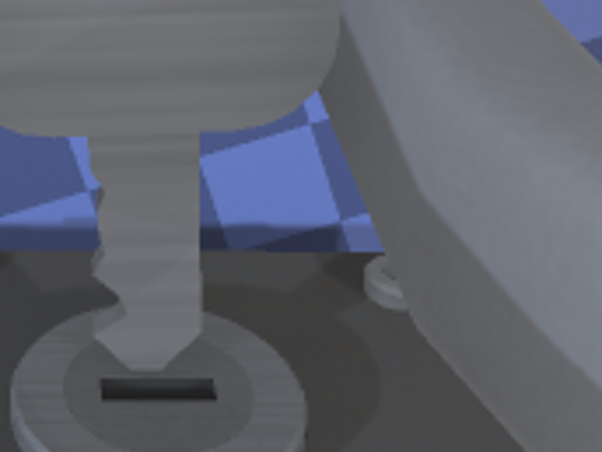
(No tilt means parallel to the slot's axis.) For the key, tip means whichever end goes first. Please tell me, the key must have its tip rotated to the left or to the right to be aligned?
To the left.

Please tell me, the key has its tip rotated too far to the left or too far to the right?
Too far to the right.

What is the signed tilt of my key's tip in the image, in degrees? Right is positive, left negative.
2.9°

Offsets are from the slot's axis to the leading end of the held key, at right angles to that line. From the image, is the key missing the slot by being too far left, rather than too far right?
Yes

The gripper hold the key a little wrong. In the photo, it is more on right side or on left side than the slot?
Left side

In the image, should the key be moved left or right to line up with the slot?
Right

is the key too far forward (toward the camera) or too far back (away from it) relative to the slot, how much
too far back, 1.7 mm

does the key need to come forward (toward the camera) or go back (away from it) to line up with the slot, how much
forward, 1.7 mm
